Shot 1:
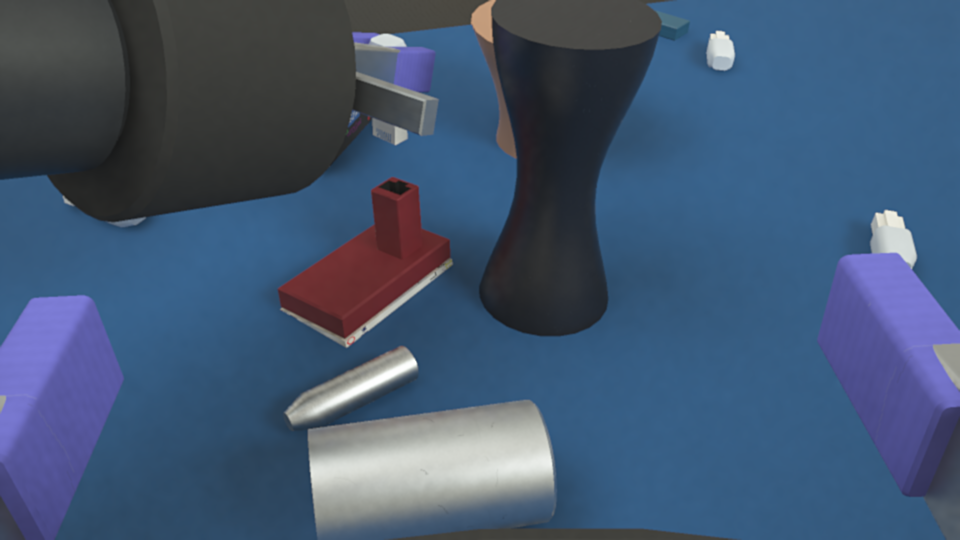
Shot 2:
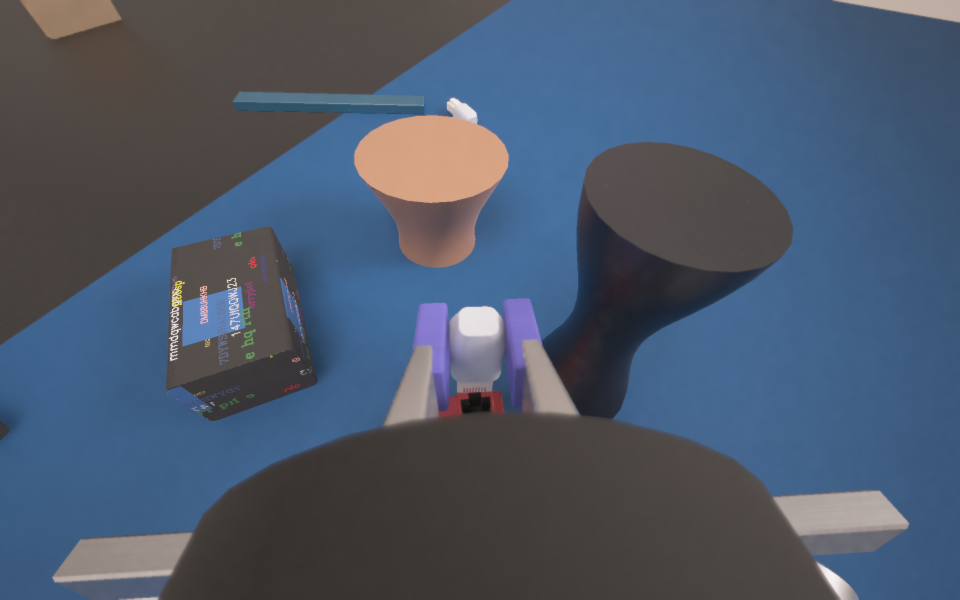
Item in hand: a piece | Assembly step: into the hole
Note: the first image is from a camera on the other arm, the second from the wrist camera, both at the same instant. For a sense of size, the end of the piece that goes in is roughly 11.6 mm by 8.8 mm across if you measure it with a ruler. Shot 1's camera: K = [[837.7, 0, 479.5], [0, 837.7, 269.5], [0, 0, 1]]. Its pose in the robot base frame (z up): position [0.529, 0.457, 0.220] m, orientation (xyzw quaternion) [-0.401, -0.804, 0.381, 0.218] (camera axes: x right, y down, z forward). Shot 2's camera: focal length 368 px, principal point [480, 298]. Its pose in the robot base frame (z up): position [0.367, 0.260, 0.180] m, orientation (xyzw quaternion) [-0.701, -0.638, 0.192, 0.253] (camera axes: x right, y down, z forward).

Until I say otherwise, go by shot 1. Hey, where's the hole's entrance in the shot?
[394, 187]
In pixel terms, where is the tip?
[390, 137]
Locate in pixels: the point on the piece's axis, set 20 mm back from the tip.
[388, 88]
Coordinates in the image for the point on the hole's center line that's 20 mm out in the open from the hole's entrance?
[390, 142]
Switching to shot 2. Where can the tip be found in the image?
[473, 383]
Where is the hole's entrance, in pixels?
[475, 406]
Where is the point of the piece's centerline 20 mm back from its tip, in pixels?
[476, 355]
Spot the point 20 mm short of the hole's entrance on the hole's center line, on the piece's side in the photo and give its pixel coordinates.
[474, 385]
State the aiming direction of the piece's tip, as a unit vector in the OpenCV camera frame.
[-0.04, 0.60, 0.80]
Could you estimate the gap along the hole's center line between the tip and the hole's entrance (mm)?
21.9
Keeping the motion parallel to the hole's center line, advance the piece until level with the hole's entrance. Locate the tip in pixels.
[475, 406]
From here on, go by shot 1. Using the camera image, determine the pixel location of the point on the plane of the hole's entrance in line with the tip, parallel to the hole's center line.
[394, 187]
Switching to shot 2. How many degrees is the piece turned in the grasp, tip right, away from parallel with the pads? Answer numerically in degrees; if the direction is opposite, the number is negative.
-3.7
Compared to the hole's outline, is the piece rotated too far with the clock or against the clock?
with
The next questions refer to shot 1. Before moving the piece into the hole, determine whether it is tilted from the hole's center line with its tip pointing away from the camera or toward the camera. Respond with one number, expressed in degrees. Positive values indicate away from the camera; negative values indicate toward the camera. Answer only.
2.7
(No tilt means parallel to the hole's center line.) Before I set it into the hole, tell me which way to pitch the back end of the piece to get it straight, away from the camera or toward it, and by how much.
Away from the camera by 2.7°
